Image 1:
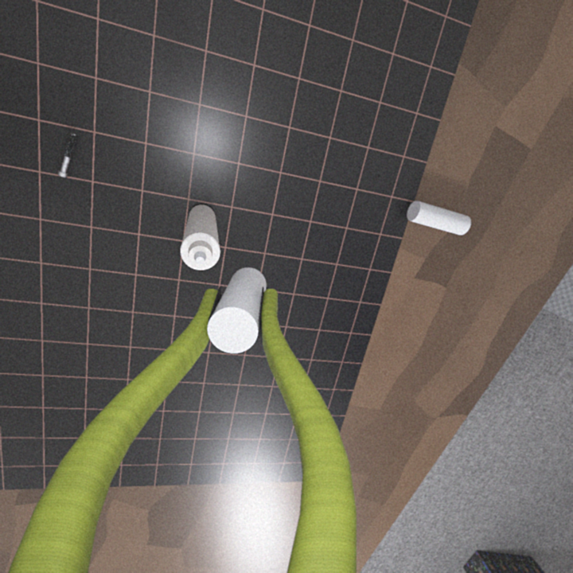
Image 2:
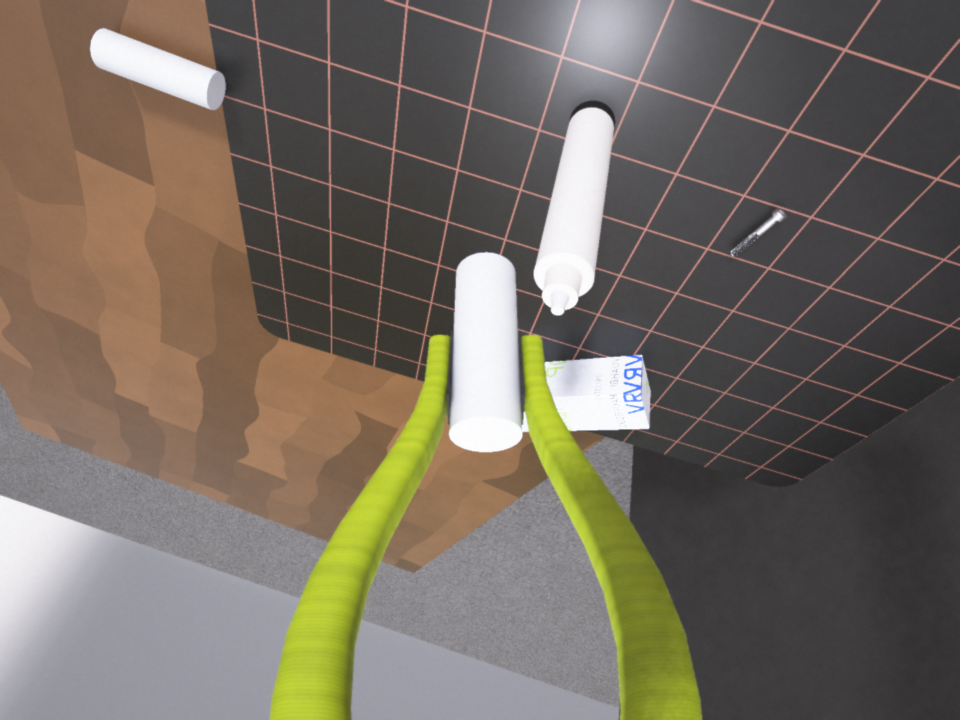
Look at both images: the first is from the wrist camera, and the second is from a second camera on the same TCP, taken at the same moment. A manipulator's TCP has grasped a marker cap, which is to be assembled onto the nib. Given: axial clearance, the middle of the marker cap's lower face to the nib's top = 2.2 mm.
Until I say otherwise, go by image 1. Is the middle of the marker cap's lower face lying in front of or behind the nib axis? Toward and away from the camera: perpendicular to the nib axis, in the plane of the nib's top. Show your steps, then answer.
Image 1: leading end at (248, 284), nib at (200, 260)
Image 2: leading end at (485, 273), nib at (557, 310)
Let g be the gap along the axis, d the offset away from image 1's camera, and s the offset to the right in image 1
s ≈ 21.6 mm
In image 1 it looks 10.3 mm out along the axis: 0.29 g + 0.93 d - 0.2 s = 10.3
In image 2 it looks -7.3 mm out along the axis: 0.71 g - 0.7 d + 0.08 s = -7.3
Solving: g = 2.1 mm, d = 15.1 mm
=> behind

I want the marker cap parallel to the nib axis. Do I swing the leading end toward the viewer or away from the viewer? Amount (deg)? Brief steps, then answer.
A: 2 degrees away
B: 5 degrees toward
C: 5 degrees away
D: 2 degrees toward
Leading end at (248, 284)
50 mm back along its center line: (234, 325)
If it were straight, that would be at (263, 331)
The difference has a component of 9.5 px toward the viewer
At about 2.38 px/mm, that's 9.5 / 2.38 = 4.0 mm
Its rear end leans asin(4.0 / 50) = 5° that way, so its leading end points away from the viewer
=> B

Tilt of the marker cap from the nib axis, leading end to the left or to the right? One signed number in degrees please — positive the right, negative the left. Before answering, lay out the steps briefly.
Leading end at (248, 284)
50 mm back along its center line: (234, 325)
If it were straight, that would be at (263, 331)
The difference has a component of 27.4 px to the left
At about 2.71 px/mm, that's 27.4 / 2.71 = 10.1 mm
Its rear end leans asin(10.1 / 50) = 12° that way, so its leading end points to the right
=> 12
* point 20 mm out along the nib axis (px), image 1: (199, 274)
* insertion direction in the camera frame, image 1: [-0.21, -0.36, 0.91]
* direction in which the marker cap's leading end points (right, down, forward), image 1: [0.00, -0.31, 0.95]
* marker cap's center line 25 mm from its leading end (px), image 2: (485, 339)
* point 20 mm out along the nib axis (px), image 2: (548, 358)
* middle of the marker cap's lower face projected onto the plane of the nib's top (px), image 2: (487, 268)
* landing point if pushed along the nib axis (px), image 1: (248, 282)

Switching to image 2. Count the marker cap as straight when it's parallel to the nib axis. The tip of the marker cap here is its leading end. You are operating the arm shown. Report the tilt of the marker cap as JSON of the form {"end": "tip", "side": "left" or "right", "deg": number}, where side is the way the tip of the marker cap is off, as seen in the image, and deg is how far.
{"end": "tip", "side": "left", "deg": 12}

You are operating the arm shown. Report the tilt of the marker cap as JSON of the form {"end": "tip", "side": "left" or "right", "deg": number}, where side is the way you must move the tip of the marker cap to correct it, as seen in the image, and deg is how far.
{"end": "tip", "side": "right", "deg": 12}
